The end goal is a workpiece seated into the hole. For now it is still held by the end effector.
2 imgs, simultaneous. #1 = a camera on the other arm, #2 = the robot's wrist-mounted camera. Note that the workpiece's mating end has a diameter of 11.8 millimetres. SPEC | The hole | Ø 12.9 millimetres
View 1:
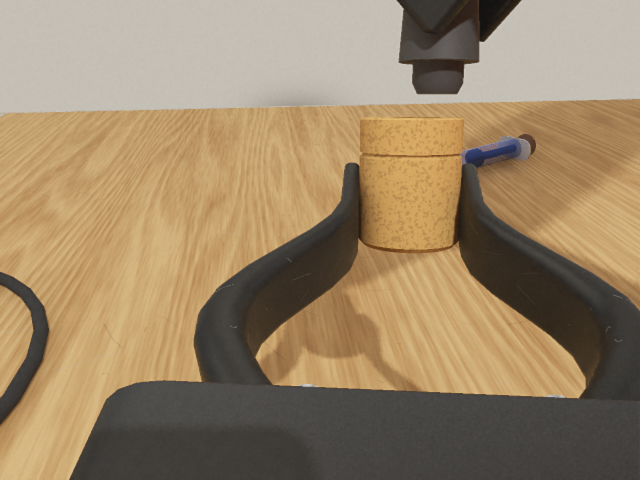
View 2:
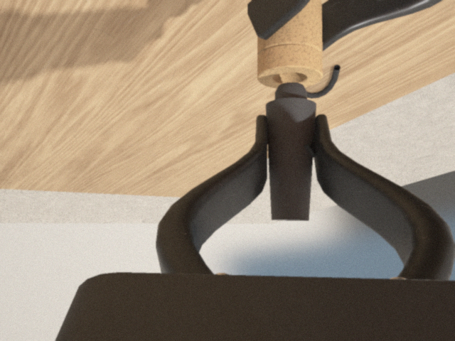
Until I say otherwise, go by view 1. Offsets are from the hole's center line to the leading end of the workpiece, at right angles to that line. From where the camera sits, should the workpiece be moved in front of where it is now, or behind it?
behind
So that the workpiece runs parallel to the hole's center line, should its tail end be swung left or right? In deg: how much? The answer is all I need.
0 degrees
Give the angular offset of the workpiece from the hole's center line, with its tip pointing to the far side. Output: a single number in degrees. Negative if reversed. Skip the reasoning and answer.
-1
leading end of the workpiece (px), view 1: [437, 94]
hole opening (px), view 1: [411, 117]
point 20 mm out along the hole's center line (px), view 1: [414, 30]
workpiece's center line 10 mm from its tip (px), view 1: [439, 49]
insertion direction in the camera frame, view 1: [0.00, 0.98, 0.21]
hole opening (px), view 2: [289, 78]
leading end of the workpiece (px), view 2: [290, 86]
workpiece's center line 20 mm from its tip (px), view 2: [290, 140]
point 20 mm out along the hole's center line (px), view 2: [289, 129]
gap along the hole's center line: 5 mm
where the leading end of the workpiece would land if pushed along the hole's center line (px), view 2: [290, 72]
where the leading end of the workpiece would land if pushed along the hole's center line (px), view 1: [436, 117]
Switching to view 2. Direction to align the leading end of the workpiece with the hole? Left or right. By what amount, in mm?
0 mm
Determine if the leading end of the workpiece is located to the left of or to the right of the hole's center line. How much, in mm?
0 mm
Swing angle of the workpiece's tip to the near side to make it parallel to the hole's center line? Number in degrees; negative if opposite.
0
